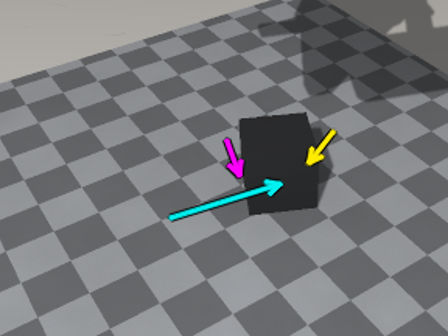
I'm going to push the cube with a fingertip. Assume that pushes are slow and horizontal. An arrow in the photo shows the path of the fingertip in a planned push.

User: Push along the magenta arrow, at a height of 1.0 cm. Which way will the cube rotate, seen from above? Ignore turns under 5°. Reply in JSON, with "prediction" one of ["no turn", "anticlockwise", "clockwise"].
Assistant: {"prediction": "anticlockwise"}
